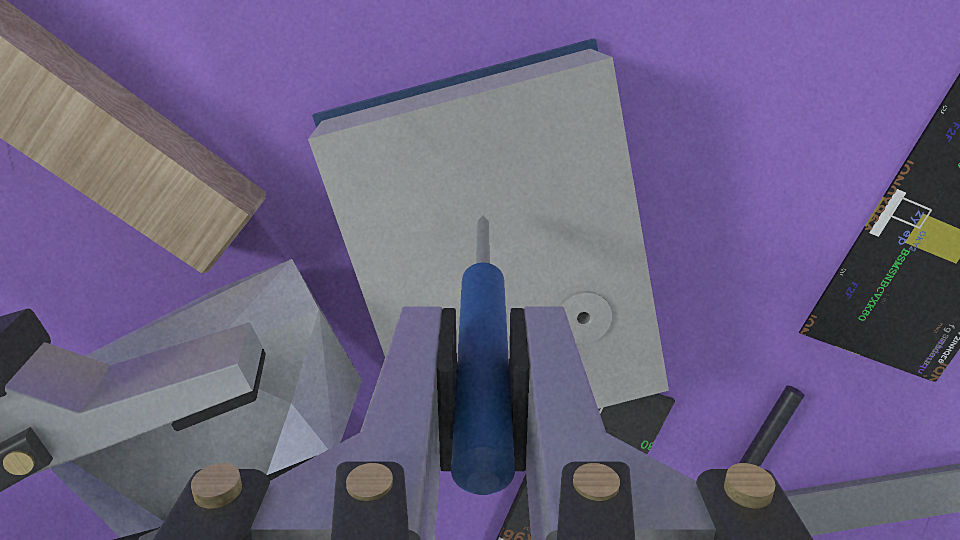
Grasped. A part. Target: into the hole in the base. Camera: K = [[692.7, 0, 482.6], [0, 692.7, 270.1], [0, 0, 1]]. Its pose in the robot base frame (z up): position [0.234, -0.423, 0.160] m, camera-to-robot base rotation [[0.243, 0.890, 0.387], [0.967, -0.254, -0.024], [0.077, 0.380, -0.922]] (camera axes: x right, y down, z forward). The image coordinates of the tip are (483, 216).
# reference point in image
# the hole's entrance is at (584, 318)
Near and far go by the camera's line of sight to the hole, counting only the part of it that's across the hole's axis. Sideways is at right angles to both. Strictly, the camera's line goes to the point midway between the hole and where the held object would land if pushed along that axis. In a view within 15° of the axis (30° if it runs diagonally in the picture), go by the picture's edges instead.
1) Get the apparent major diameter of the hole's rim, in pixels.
13

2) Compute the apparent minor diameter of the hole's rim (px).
12

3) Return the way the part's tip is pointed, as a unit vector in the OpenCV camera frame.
[0.00, -0.47, 0.88]

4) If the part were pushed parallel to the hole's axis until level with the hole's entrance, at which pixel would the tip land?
(480, 206)

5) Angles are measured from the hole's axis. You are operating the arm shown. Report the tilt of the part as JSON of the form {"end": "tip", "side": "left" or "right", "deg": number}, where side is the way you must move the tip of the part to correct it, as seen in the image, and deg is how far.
{"end": "tip", "side": "left", "deg": 6}

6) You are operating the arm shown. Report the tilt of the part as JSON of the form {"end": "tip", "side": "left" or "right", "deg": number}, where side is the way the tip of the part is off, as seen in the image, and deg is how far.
{"end": "tip", "side": "right", "deg": 6}

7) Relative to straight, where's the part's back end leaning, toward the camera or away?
It's leaning away from the camera.

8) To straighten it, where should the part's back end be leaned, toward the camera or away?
It should be leaned toward the camera.

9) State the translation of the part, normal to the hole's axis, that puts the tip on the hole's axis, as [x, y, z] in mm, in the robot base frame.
[36.5, 18.5, 0.0]

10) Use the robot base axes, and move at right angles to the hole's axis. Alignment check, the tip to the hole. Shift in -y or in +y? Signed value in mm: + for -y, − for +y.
-18.5

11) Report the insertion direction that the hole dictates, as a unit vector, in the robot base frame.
[0.00, 0.00, -1.00]

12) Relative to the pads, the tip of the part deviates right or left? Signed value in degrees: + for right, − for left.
0

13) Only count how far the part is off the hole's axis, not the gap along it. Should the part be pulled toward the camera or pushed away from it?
pushed
